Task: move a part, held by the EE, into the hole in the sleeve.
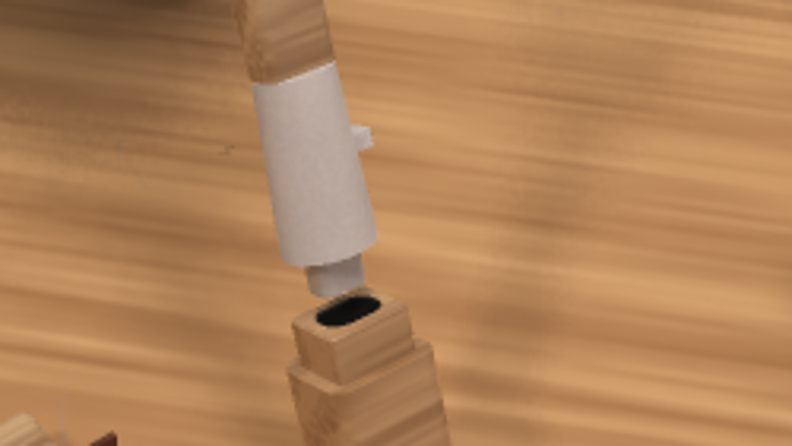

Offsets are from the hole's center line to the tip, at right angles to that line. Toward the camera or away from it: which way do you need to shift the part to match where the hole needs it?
Toward
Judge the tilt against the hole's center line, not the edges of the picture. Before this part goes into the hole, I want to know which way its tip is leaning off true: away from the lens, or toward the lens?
Toward the lens
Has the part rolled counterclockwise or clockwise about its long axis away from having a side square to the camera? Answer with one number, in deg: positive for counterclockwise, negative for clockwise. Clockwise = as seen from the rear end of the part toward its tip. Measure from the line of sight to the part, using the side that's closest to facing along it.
30.1
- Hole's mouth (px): (348, 311)
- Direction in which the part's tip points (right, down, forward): [0.18, 0.88, 0.43]
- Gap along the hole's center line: 3 mm
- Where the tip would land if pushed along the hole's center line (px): (342, 305)
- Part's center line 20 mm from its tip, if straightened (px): (305, 140)
